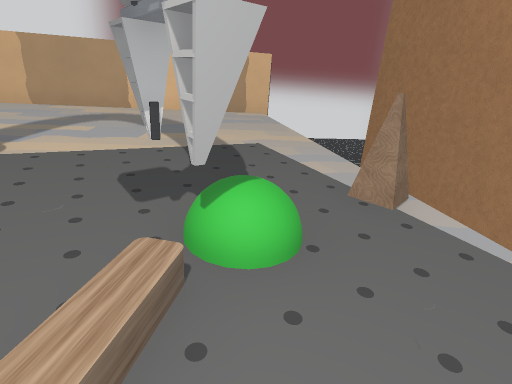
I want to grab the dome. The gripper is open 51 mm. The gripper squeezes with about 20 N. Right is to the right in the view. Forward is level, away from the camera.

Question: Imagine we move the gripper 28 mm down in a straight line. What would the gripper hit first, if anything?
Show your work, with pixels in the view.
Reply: Path of the gripper's tip: (173, 149) to (174, 198)
Height above the table: 54 mm to 26 mm
Nothing is in the way.
Answer: Nothing
